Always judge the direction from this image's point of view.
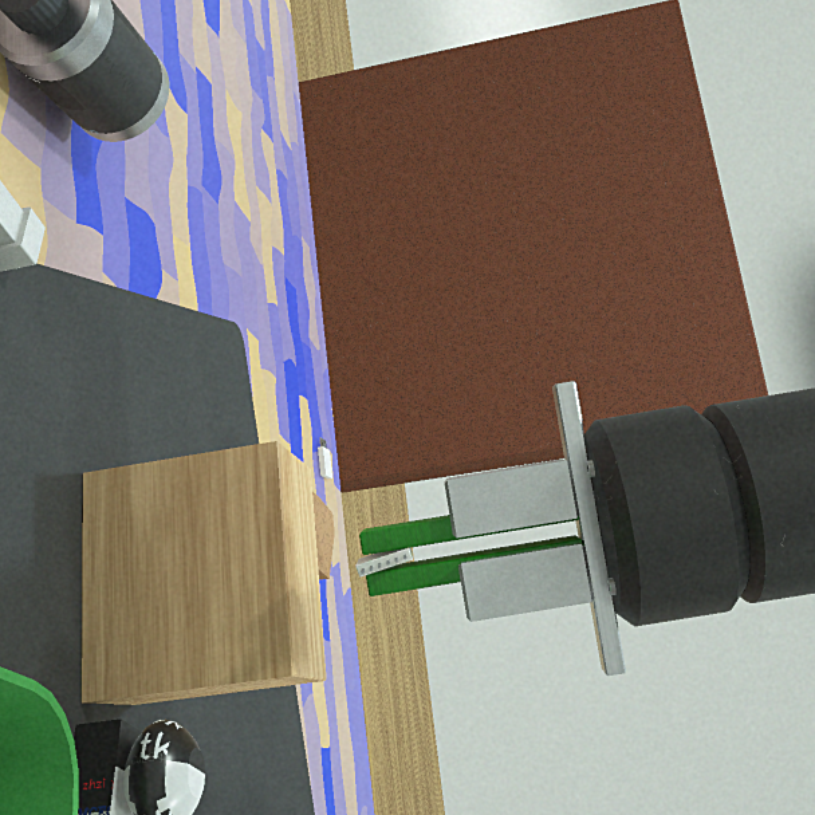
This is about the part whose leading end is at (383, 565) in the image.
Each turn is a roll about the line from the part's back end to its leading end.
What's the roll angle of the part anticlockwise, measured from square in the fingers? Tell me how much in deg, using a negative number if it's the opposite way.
8.7
